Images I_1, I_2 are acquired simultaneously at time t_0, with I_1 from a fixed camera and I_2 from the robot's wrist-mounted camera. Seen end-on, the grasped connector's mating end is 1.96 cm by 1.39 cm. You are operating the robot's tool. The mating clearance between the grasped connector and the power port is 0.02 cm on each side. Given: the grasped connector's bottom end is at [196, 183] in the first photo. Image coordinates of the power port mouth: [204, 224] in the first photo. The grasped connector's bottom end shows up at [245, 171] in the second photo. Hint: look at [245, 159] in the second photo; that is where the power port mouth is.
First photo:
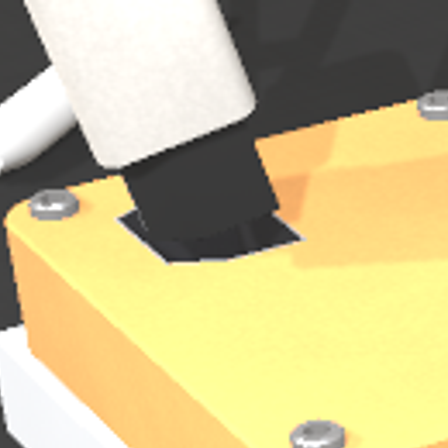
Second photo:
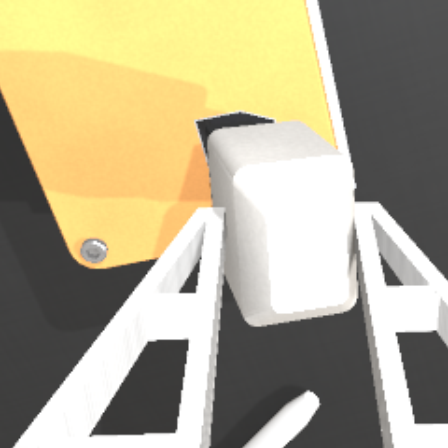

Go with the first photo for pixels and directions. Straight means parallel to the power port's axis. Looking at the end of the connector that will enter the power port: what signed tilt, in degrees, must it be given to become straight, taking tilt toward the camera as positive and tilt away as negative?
15°

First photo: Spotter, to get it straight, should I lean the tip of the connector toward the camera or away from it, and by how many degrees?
Toward the camera, 15°
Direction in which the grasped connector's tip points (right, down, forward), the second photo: [-0.26, -0.26, 0.93]
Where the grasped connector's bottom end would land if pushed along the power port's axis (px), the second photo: [246, 159]

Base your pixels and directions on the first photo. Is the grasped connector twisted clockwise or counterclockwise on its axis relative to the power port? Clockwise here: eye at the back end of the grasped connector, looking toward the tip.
Clockwise

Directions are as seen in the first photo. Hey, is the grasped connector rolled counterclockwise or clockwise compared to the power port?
Clockwise

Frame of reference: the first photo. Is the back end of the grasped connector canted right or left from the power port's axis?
Left

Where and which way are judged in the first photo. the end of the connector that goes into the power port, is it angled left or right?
right
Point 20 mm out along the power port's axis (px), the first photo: [177, 52]
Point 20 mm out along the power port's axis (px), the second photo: [242, 214]
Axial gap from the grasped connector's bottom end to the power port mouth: 5 mm
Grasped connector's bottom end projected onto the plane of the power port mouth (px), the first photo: [202, 225]
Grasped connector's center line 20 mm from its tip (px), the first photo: [134, 39]

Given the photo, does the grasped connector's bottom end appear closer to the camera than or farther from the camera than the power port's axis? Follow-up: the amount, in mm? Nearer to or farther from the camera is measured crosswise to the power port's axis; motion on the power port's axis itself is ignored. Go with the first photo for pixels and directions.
0 mm

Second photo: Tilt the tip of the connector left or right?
Right

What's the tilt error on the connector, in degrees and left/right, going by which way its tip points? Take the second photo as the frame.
12° left
